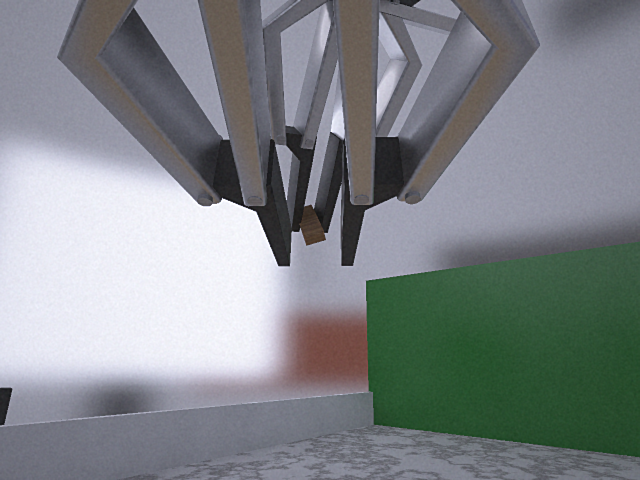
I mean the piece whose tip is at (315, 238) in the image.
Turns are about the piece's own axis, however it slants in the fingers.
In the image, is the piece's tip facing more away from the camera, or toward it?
Toward
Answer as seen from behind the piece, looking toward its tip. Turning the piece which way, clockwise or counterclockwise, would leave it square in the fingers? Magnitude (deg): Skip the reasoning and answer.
24 degrees counterclockwise
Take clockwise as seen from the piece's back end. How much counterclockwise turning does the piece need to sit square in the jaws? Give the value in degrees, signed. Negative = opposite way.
24
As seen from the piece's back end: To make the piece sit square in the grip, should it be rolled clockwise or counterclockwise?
Counterclockwise
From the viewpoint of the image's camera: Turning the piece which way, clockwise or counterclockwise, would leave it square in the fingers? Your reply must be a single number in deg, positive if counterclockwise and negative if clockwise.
-24
